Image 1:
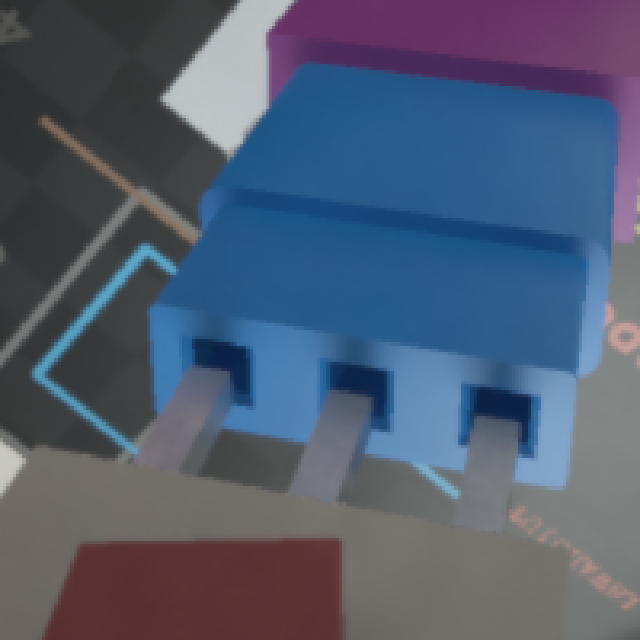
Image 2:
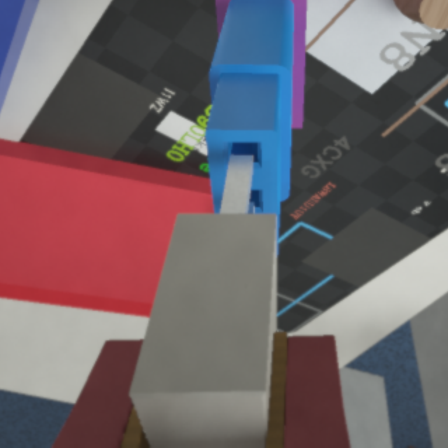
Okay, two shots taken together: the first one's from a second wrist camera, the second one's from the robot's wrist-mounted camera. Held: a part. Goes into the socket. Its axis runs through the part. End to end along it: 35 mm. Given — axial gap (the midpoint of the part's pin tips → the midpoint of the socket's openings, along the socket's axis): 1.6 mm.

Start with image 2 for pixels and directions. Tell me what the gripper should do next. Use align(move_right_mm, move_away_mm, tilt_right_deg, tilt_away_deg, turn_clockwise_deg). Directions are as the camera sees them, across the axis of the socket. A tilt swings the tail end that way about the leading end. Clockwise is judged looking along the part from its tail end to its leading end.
align(-0.1, 0.1, 0, 0, 0)
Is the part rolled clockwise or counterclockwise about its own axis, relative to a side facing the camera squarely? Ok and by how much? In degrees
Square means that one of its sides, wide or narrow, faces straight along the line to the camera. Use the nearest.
counterclockwise, 7 degrees
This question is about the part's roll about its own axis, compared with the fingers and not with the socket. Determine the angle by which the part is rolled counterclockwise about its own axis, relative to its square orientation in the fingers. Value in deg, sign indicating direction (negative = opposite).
-1
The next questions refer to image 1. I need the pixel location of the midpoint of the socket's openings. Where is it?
(355, 395)
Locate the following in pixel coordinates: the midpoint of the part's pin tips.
(350, 410)
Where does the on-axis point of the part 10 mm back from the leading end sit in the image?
(313, 512)
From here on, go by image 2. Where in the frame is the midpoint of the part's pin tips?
(244, 208)
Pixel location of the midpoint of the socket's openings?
(245, 201)
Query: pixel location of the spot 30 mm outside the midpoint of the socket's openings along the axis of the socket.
(219, 399)
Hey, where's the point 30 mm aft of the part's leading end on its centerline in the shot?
(218, 414)
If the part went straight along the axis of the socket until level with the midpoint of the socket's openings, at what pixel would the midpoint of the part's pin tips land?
(245, 201)
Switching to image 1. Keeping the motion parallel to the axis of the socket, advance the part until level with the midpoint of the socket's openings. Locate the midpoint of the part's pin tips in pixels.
(355, 396)
